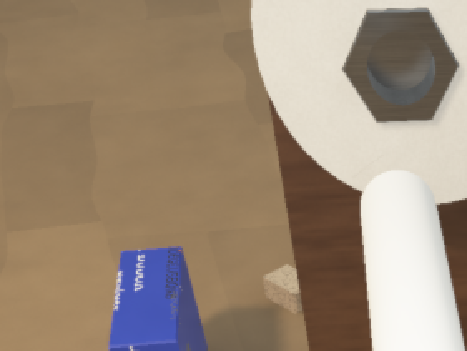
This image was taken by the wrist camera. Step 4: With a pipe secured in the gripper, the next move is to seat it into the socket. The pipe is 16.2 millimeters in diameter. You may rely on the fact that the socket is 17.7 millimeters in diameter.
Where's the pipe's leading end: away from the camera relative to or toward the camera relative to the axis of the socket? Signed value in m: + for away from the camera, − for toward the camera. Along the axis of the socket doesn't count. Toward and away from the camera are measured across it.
0.002
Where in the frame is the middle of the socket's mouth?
(401, 68)
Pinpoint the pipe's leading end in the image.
(398, 208)
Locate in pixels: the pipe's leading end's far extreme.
(404, 244)
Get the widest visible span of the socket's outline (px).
75 px
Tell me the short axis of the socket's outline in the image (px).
68 px
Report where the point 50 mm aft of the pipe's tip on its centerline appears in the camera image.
(417, 340)
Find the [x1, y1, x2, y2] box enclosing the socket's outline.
[367, 30, 435, 105]
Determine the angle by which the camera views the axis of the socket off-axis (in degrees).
19°
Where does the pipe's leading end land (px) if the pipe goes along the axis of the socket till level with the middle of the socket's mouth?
(380, 81)
